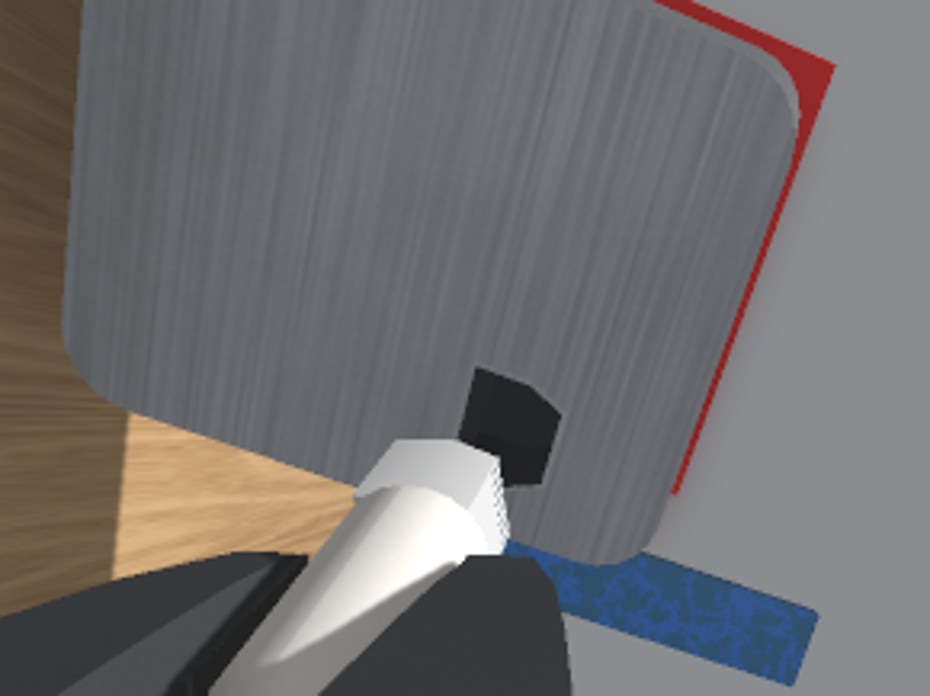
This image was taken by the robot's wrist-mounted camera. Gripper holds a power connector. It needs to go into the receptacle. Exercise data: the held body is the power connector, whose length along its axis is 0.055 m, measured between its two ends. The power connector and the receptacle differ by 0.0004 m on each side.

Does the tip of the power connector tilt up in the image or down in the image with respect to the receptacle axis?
up

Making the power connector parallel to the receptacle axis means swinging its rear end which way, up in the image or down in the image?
up

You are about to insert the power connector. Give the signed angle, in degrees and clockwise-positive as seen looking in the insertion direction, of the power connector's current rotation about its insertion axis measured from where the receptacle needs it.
-21°

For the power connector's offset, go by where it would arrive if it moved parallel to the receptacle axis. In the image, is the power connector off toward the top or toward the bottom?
Bottom

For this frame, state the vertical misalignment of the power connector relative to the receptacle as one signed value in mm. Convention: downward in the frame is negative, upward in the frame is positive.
-1.7 mm

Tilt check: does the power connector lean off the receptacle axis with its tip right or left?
left

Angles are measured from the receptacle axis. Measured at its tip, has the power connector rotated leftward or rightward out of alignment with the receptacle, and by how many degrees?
Leftward, 2°
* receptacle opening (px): (507, 434)
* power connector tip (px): (456, 496)
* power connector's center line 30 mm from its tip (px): (377, 626)
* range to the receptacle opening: 15.6 cm
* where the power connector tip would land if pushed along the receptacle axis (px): (494, 445)
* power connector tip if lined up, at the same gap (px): (469, 484)
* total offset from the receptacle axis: 2.6 mm
